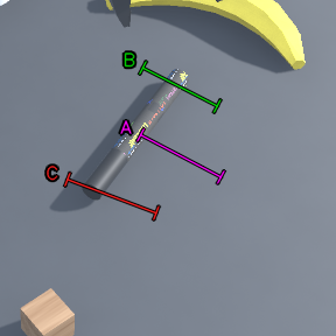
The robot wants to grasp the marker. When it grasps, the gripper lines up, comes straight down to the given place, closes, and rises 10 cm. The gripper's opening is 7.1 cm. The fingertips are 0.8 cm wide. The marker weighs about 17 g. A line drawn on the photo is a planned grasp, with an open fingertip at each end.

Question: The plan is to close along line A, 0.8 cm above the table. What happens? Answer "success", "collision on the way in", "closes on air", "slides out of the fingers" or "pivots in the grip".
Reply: collision on the way in
